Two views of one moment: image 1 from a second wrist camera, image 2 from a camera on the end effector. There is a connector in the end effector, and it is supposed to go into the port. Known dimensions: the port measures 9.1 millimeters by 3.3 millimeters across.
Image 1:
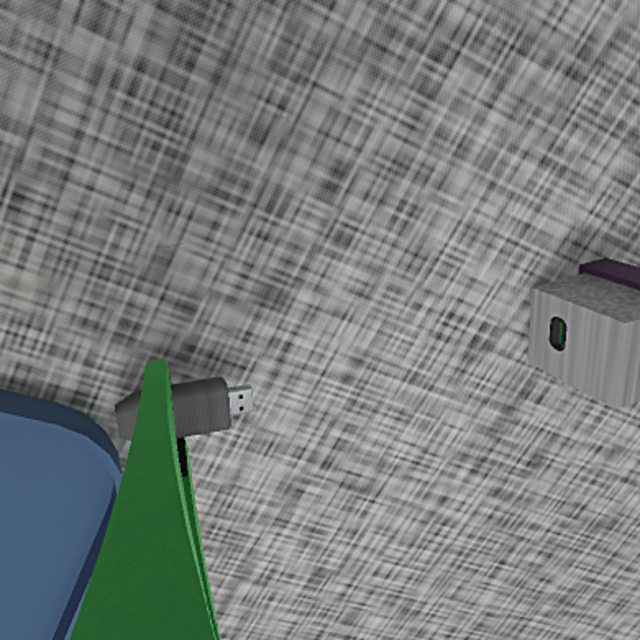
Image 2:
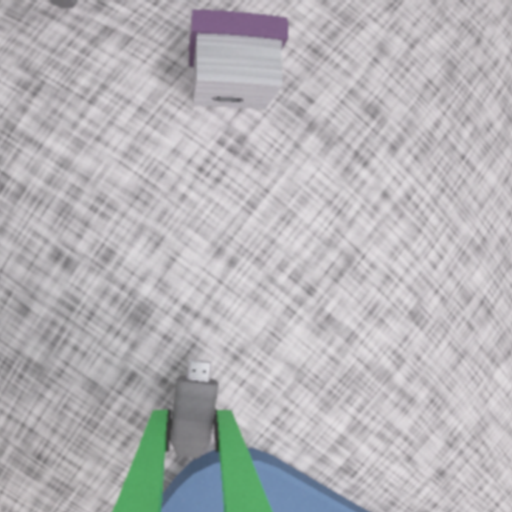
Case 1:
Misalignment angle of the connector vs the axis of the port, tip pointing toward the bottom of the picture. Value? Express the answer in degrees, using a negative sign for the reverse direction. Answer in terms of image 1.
5

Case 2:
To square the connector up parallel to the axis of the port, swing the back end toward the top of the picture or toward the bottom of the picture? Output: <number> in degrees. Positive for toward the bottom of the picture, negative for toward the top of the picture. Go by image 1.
5

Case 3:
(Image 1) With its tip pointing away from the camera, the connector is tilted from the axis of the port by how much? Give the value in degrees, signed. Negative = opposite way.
3

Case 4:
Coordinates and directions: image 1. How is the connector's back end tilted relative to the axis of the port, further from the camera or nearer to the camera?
nearer

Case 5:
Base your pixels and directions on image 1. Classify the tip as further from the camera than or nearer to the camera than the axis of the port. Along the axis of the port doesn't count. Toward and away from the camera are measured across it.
nearer

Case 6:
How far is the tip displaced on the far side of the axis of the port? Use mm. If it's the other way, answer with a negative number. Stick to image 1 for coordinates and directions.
-5.8
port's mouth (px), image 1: (557, 333)
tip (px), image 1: (251, 398)
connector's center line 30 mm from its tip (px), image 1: (142, 416)
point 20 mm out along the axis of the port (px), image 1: (491, 352)
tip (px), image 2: (200, 360)
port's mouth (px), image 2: (227, 99)
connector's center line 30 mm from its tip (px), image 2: (190, 438)
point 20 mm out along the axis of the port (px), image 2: (227, 154)
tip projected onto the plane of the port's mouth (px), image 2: (204, 97)
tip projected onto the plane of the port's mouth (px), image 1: (563, 311)
